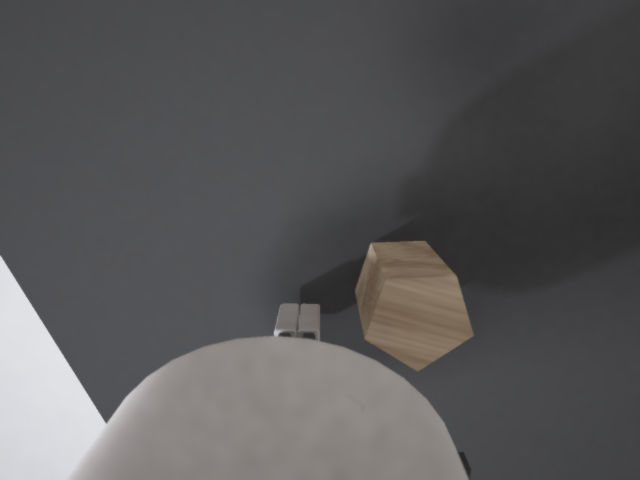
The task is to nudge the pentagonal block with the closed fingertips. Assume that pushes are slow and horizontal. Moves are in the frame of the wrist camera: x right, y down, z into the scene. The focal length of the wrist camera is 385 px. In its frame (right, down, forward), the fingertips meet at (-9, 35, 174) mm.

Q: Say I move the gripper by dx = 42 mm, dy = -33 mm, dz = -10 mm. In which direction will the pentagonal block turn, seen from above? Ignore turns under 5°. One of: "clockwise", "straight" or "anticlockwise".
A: clockwise

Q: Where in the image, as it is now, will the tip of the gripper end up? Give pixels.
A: (396, 245)

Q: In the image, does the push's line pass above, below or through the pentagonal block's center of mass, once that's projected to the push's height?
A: Above it
